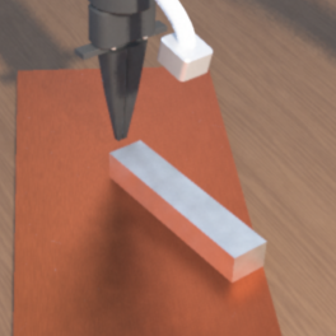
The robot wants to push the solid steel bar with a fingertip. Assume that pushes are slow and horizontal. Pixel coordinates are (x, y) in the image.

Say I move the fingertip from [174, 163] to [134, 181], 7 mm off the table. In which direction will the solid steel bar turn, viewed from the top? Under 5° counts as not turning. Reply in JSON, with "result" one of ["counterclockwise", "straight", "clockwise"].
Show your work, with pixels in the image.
In the image, it goes mostly left.
The center of mass is at [183, 207]. Projected to the push's height, it's at [182, 213].
The push's line passes above the center of mass.
Pushing left, above the center of mass, turns it counterclockwise.
Answer: {"result": "counterclockwise"}
